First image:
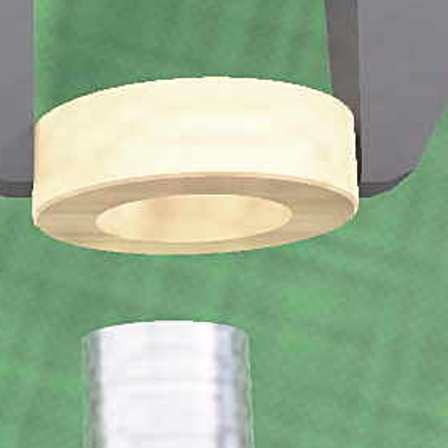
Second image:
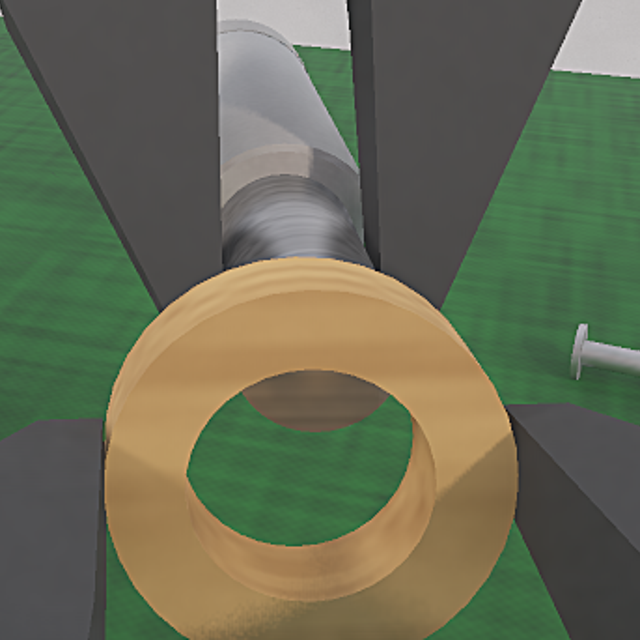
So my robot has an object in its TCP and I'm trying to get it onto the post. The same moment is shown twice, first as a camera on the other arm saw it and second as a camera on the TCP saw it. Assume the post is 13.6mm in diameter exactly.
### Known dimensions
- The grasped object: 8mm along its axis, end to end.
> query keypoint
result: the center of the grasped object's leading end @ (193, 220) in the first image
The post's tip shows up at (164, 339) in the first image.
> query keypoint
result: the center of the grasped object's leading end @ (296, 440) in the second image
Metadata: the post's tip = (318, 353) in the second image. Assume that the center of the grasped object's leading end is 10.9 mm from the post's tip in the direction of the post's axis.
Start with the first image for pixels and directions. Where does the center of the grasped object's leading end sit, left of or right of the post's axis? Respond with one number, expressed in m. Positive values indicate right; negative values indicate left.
0.0027
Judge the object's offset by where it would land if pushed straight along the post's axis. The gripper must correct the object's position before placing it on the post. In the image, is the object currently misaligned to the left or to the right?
To the right
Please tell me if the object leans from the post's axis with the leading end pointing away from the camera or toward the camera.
Away
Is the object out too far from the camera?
Yes
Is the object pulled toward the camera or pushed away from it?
pushed
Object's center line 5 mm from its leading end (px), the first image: (191, 164)
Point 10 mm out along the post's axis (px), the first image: (161, 223)
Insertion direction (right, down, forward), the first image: [0.00, 0.97, -0.26]
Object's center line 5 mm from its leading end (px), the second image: (305, 470)
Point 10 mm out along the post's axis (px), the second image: (336, 411)
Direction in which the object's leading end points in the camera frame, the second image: [0.02, -0.23, 0.97]
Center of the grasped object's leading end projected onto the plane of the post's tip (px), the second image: (280, 375)
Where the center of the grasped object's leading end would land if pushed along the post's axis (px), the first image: (197, 344)
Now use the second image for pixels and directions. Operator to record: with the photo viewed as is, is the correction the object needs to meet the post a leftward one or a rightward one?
Rightward
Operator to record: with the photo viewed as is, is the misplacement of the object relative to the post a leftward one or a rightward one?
Leftward
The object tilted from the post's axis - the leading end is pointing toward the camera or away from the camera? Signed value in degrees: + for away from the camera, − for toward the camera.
3
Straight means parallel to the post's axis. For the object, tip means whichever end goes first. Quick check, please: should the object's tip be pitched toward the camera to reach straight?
Yes
